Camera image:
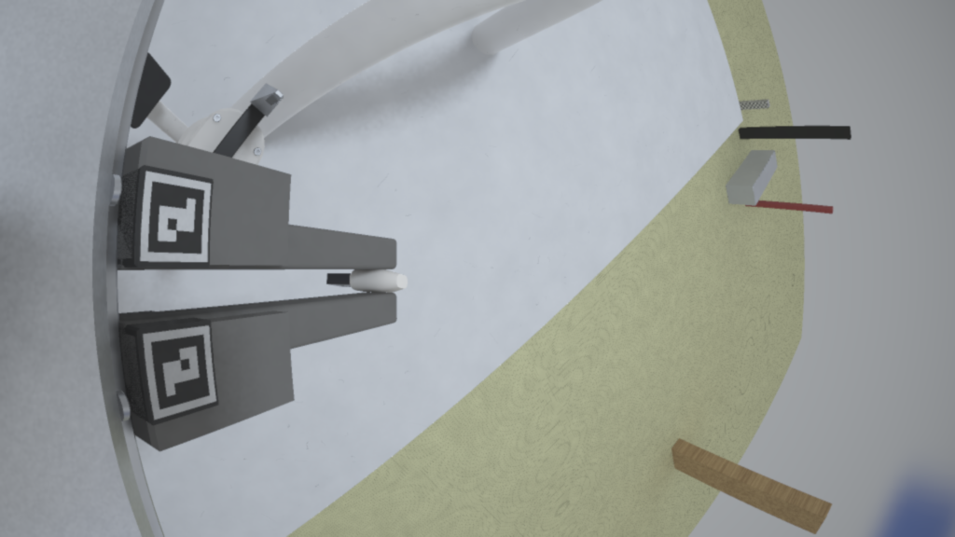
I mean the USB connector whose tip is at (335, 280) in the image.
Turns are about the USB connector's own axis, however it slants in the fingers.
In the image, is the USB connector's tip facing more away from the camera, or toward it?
Away
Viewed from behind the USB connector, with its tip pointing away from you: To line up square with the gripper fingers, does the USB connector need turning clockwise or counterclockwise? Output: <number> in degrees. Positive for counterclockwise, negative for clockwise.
8
